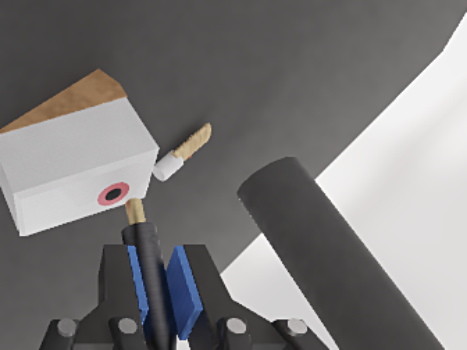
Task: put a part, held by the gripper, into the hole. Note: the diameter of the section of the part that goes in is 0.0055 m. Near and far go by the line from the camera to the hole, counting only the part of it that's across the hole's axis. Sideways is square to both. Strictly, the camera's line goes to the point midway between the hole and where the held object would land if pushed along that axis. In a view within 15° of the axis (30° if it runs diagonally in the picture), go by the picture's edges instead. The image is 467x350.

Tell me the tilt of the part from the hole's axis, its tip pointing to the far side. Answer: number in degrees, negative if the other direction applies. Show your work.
If it were straight, the part would be seen about 60° from end-on
It's seen about 62° from end-on
Its rear end leans 62 - 60 = 2° to the far side, so its tip points to the near side
Final answer: -2
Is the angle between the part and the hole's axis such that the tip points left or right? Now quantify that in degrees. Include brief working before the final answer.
Tip at (132,200)
50 mm back along its center line: (161,347)
If it were straight, that would be at (207,332)
The difference has a component of 48.2 px left
At about 3.54 px/mm, that's 48.2 / 3.54 = 13.6 mm
Its rear end leans asin(13.6 / 50) = 16° that way, so its tip points right
Final answer: right, 16°
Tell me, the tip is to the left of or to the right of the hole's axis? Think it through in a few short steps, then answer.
Tip at (132,200), hole at (113,194)
Gap along the axis ≈ 2.3 mm
Pushed straight in, it lands at (129,195)
Its miss has a component of 13.9 px right
Scale that way ≈ 3.09 px/mm
Offset = 13.9 / 3.09 = 4.5 mm
Final answer: right
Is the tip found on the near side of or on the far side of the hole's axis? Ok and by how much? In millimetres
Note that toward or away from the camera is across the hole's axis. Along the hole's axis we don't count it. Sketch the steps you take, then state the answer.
Tip at (132,200), hole at (113,194)
Gap along the axis ≈ 2.3 mm
Pushed straight in, it lands at (129,195)
Its miss has a component of 9.1 px to the far side
Scale that way ≈ 1.54 px/mm
Offset = 9.1 / 1.54 = 5.9 mm
Final answer: far side, 5.9 mm
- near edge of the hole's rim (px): (110,190)
